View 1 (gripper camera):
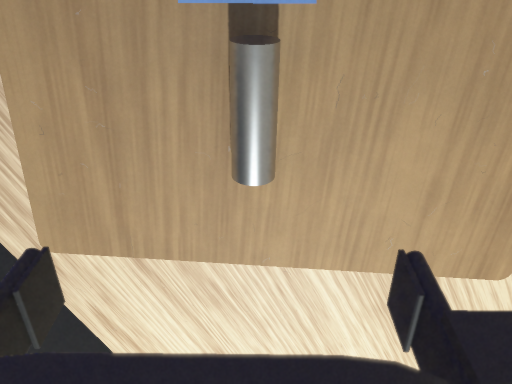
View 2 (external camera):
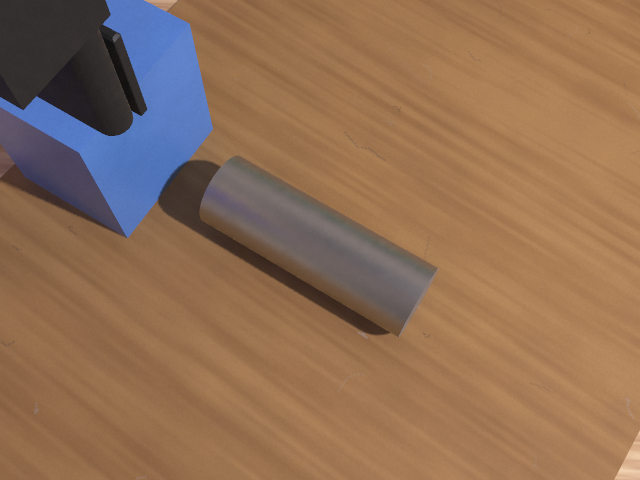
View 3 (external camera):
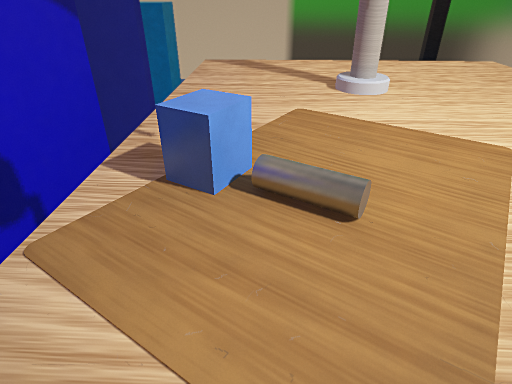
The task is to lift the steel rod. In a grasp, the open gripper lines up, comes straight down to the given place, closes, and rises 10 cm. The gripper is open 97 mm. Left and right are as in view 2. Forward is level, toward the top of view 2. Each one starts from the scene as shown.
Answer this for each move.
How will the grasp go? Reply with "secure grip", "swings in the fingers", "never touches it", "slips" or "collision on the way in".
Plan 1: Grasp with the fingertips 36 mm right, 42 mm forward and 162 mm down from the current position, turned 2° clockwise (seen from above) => collision on the way in
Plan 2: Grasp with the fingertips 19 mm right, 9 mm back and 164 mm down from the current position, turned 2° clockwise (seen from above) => secure grip
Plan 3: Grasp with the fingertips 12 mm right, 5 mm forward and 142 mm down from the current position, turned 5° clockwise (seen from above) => never touches it
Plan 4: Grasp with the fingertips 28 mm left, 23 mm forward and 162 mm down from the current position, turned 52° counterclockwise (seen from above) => collision on the way in
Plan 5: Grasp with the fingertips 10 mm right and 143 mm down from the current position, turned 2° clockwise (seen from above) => never touches it
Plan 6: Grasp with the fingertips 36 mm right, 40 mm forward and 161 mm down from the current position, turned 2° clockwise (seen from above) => collision on the way in
